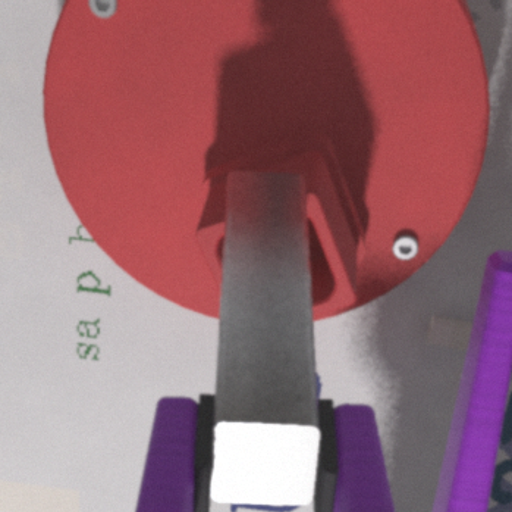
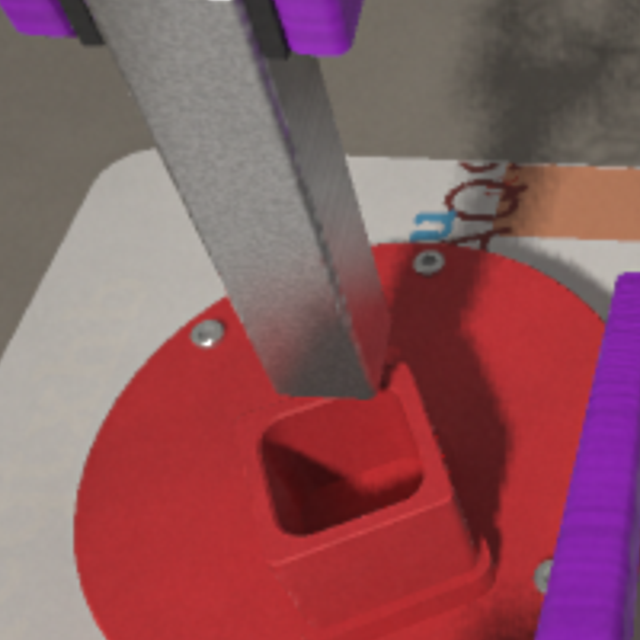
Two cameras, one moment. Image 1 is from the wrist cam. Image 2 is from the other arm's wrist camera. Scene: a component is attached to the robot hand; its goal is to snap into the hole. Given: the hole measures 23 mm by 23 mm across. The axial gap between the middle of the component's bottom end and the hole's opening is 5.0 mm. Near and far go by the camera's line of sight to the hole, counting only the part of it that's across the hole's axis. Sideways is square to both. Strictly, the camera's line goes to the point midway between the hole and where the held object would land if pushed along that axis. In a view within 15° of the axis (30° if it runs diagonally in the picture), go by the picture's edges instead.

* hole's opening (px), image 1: x=276, y=267
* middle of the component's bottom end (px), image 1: x=264, y=207
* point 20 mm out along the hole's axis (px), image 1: x=269, y=309
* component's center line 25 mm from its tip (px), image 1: x=264, y=267
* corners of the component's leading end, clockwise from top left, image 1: x=227, y=170, x=305, y=173, x=300, y=242, x=225, y=239
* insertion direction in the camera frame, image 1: [0.09, -0.57, 0.82]
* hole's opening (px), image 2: x=340, y=456
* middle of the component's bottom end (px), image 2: x=334, y=354
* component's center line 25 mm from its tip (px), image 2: x=301, y=267
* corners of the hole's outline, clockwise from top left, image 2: x=253, y=425, x=393, y=377, x=430, y=488, x=282, y=543
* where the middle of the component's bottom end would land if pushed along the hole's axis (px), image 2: x=342, y=371
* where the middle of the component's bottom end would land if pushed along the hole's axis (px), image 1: x=266, y=198
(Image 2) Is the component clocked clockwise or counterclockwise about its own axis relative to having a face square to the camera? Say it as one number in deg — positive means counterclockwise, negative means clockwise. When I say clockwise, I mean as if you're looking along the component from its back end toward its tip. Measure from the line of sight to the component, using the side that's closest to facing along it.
-27
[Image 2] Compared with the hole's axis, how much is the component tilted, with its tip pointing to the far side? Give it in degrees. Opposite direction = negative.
6
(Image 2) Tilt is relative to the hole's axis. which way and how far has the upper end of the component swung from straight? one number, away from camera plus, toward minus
-6°
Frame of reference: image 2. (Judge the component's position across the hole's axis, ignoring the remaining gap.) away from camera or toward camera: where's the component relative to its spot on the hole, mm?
away from camera, 15.7 mm
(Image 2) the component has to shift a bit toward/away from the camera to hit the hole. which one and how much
toward, 15.7 mm
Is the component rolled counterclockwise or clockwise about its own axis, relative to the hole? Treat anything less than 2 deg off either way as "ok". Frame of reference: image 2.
clockwise
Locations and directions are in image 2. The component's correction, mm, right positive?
-5.8 mm
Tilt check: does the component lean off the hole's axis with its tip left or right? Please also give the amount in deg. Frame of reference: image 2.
2 deg left
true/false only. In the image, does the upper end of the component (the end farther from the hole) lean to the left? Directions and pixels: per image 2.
false
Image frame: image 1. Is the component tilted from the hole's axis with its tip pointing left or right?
left
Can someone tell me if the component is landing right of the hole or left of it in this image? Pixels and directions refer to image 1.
It's landing left of it.
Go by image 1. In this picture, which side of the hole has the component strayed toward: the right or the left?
It has strayed toward the left.
